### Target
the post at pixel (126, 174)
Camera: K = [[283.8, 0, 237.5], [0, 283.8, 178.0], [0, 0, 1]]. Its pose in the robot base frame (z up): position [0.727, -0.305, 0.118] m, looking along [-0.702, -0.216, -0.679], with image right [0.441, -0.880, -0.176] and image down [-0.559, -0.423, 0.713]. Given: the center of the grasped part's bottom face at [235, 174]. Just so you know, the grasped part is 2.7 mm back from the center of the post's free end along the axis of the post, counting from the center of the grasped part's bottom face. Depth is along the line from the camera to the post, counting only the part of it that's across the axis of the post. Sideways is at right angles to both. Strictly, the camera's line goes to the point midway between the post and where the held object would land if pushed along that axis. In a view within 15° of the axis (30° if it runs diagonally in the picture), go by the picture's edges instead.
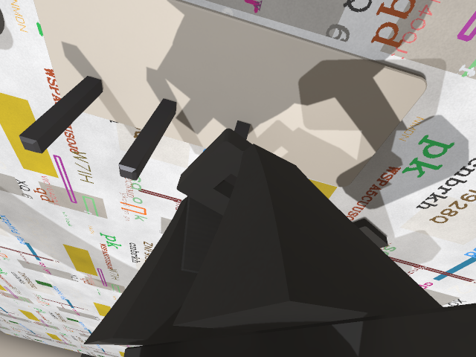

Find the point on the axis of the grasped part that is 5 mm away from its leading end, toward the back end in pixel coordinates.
[233, 185]
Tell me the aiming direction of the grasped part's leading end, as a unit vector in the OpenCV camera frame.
[0.09, -0.71, 0.70]
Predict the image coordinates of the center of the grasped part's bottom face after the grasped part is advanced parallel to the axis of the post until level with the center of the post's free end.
[236, 168]
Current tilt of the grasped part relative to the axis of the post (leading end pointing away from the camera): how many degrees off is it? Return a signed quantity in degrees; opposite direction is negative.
3
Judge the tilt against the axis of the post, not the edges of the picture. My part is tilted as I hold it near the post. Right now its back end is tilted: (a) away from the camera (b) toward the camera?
b
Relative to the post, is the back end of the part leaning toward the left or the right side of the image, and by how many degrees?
Toward the right side, 4 degrees
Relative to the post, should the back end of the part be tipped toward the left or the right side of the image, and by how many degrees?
Toward the left side, 4 degrees
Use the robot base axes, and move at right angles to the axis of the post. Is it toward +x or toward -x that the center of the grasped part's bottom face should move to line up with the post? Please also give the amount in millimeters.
-x, 28.1 mm
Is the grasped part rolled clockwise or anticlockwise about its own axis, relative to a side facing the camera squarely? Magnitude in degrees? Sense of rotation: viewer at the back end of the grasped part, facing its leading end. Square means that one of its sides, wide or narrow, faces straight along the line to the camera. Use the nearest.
clockwise, 33°
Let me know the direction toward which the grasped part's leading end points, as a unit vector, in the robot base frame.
[-0.06, 0.07, -1.00]
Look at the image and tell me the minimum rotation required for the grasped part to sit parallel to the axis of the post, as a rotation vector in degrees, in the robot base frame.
[-4, -3, 0]
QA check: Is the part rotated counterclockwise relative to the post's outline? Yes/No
No
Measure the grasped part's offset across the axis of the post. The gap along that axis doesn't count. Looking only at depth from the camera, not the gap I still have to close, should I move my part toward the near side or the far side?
Toward the far side.
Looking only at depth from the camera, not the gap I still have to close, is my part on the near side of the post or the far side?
It's on the near side.
